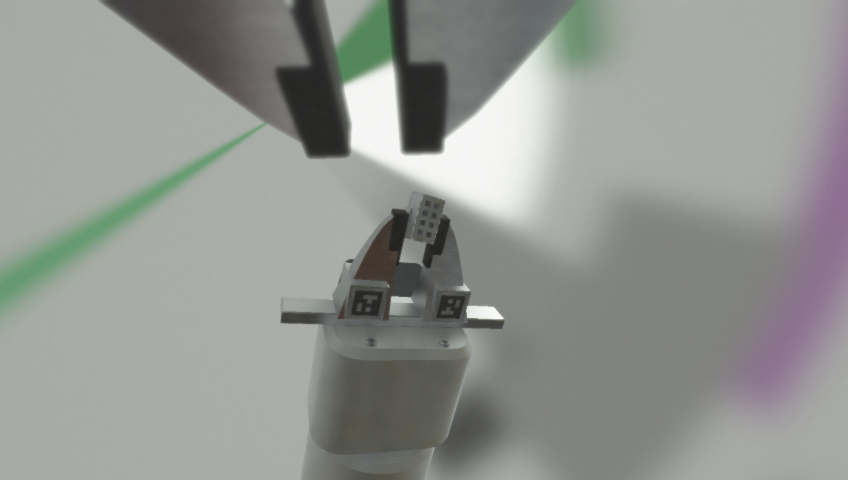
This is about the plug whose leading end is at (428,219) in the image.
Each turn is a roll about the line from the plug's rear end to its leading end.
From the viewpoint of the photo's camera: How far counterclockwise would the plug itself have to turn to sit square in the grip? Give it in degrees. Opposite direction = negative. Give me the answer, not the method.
9
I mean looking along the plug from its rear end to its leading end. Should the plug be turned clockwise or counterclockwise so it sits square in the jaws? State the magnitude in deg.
9° clockwise
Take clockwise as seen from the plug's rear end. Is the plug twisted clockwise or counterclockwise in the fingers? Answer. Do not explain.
Counterclockwise
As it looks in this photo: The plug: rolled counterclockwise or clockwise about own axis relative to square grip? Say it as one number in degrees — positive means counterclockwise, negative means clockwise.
-9
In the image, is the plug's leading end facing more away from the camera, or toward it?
Toward
